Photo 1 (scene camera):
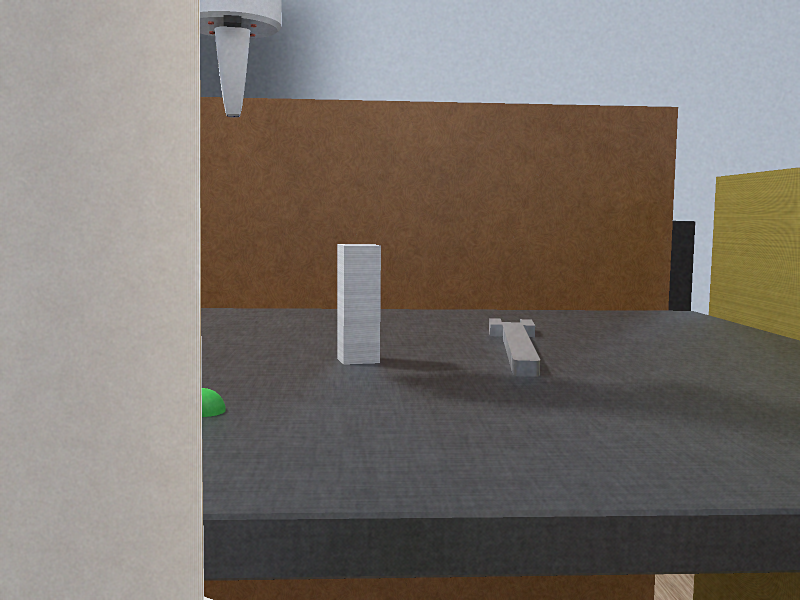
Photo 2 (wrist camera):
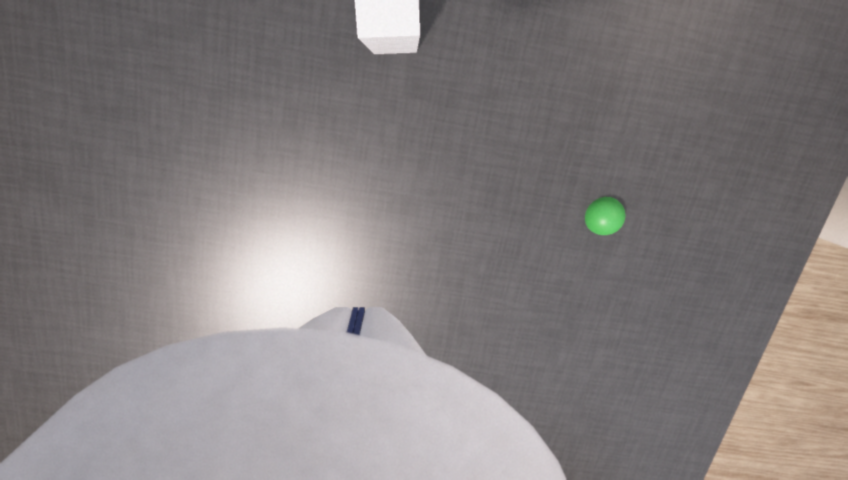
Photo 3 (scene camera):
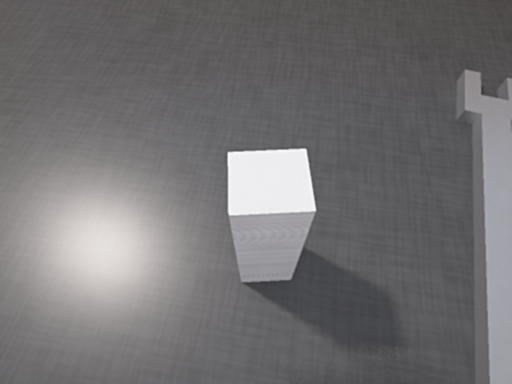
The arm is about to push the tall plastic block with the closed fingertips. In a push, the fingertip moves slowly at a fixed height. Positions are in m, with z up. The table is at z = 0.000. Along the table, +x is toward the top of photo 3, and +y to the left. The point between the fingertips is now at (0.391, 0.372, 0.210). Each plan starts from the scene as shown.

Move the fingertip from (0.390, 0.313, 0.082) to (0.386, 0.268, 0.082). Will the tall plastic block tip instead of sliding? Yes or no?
Yes

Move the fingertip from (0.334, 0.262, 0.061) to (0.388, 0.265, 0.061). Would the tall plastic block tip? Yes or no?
Yes
